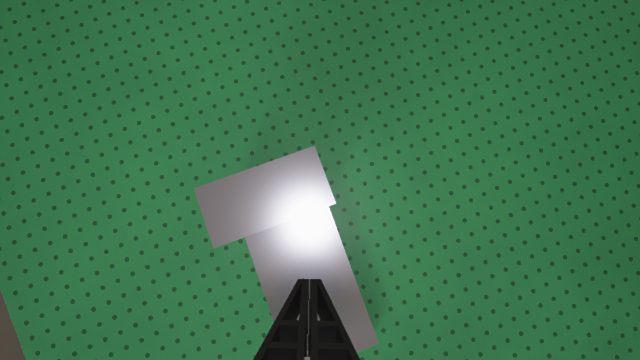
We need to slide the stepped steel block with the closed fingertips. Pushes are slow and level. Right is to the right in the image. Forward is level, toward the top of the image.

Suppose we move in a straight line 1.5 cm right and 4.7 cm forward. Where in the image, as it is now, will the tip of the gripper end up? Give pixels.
[345, 178]

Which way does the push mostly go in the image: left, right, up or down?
up

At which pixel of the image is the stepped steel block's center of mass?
[290, 236]

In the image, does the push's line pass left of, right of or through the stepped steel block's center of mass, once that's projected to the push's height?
Right of it

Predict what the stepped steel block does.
It slides, and turns counterclockwise by about 15° (seen from above).

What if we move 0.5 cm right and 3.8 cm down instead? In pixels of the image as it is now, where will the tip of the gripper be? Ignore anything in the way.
[318, 273]

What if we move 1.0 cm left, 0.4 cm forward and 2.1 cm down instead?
[289, 272]
